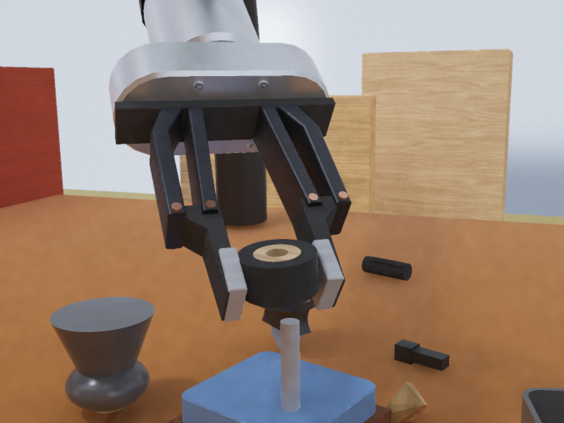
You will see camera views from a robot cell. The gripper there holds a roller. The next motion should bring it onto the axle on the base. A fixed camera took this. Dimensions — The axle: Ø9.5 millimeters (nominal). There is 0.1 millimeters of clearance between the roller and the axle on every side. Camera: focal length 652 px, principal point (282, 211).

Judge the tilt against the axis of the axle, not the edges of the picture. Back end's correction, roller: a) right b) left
a
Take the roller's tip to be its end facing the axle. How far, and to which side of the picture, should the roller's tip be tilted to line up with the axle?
3° to the left
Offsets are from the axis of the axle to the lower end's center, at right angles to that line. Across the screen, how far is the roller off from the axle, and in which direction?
5 mm to the left
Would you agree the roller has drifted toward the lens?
Yes
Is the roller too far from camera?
No
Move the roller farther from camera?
Yes
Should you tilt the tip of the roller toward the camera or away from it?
toward
